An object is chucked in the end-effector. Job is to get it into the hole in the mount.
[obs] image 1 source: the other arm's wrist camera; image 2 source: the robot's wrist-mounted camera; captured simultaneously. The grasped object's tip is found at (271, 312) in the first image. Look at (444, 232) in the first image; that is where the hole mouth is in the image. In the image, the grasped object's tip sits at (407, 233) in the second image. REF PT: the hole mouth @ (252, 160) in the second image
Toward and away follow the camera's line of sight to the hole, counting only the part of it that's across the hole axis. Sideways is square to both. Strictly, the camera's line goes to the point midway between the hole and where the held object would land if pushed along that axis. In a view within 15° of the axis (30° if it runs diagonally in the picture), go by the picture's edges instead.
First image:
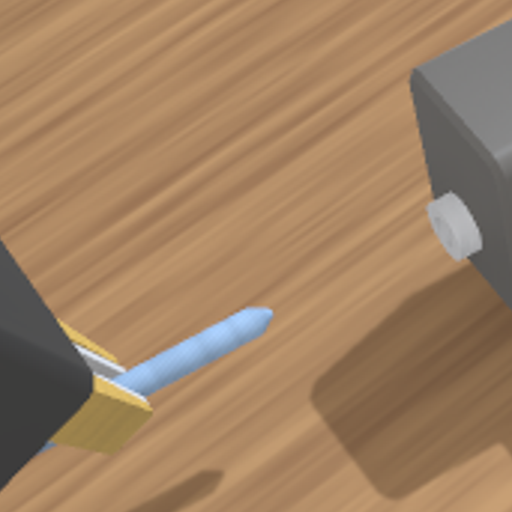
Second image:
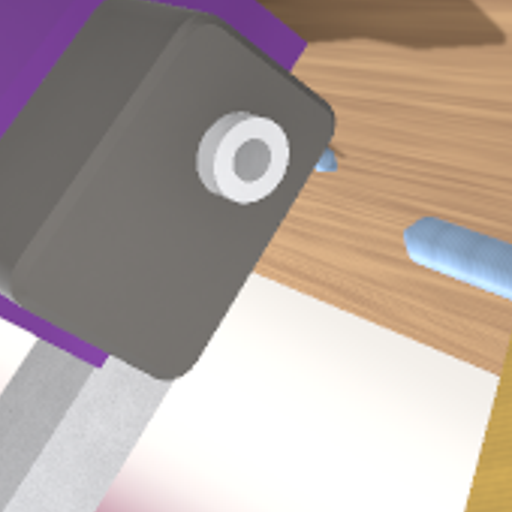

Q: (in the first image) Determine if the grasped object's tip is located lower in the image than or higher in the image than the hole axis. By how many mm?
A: Higher, 2 mm
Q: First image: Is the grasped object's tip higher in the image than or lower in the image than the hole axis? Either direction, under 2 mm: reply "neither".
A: neither
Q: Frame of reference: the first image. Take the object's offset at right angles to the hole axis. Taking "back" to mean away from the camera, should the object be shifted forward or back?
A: back
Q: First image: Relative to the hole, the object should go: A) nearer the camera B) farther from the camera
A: B
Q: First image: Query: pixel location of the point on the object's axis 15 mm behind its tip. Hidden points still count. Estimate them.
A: (183, 359)
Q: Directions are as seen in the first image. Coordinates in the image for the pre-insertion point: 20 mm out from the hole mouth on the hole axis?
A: (331, 292)
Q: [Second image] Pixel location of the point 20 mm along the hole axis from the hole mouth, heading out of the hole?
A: (353, 196)
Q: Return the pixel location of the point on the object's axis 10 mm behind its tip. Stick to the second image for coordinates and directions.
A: (473, 257)
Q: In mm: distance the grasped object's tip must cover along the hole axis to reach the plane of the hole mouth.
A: 30 mm
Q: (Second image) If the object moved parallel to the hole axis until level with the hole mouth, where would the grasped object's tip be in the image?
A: (249, 174)
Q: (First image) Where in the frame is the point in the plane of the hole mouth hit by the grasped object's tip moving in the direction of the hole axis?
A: (440, 222)
